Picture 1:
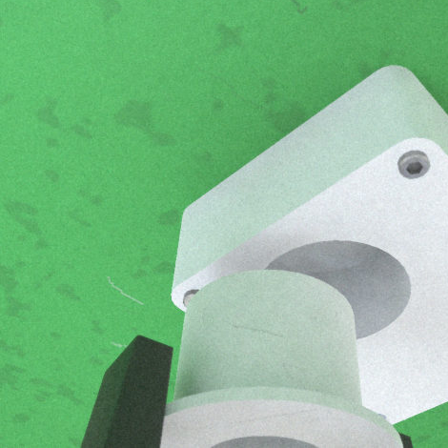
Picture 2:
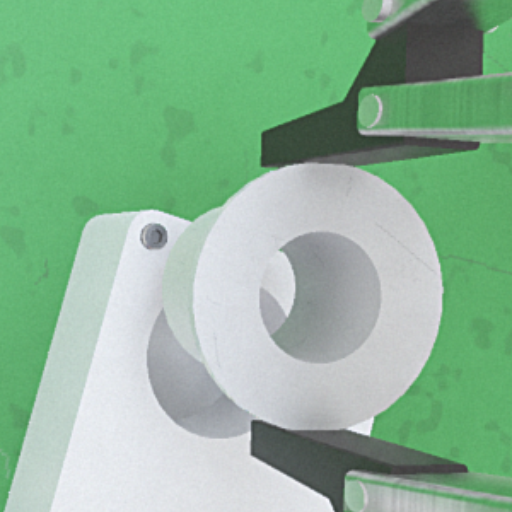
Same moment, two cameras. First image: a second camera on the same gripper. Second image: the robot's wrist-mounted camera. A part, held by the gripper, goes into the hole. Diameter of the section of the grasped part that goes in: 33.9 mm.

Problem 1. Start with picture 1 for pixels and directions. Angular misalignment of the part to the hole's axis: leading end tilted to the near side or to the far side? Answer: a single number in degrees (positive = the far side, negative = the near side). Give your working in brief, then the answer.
Leading end at [269, 322]
20 mm back along its center line: [267, 418]
If it were straight, that would be at [270, 414]
The difference has a component of 3.9 px to the far side
At about 3.01 px/mm, that's 3.9 / 3.01 = 1.3 mm
Its back end leans asin(1.3 / 20) = 4° that way, so its leading end points to the near side
Answer: -4
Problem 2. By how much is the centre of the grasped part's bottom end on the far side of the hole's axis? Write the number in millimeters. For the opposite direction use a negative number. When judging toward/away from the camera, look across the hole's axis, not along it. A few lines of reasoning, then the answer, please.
Picture 1: leading end at [269, 322], hole at [331, 296]
Picture 2: leading end at [242, 288], hole at [222, 356]
Let g be the gap along the axis, d the offset away from picture 1's camera, and s the offset to the right in picture 1
s ≈ -13.4 mm
In picture 1 it looks 4.1 mm out along the axis: 0.77 g + 0.64 d + 0.04 s = 4.1
In picture 2 it looks 1.1 mm out along the axis: 0.5 g - 0.57 d + 0.65 s = 1.1
Solving: g = 11.8 mm, d = -6.9 mm
Answer: -6.9
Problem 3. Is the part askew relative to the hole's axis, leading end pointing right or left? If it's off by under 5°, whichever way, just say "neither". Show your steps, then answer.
Leading end at [269, 322]
20 mm back along its center line: [267, 418]
If it were straight, that would be at [270, 414]
The difference has a component of 3.3 px left
At about 5.64 px/mm, that's 3.3 / 5.64 = 0.6 mm
Its back end leans asin(0.6 / 20) = 2° that way, so its leading end points right
Answer: neither
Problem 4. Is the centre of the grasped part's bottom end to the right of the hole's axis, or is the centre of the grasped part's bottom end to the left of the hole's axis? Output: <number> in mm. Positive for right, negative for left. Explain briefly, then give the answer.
Leading end at [269, 322], hole at [331, 296]
Gap along the axis ≈ 11.9 mm
Pushed straight in, it lands at [269, 278]
Its miss has a component of 61.7 px left
Scale that way ≈ 4.59 px/mm
Offset = 61.7 / 4.59 = 13.4 mm
Answer: -13.4
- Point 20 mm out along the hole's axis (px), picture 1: [340, 374]
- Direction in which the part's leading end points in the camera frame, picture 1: [0.02, -0.70, 0.72]
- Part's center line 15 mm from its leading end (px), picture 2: [280, 292]
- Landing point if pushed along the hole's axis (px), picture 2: [213, 286]
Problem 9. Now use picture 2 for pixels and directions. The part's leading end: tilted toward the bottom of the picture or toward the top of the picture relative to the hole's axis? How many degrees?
1° up
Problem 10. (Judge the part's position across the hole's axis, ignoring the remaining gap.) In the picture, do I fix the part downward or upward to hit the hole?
Fix it downward in the picture.
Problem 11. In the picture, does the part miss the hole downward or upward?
It misses upward in the picture.
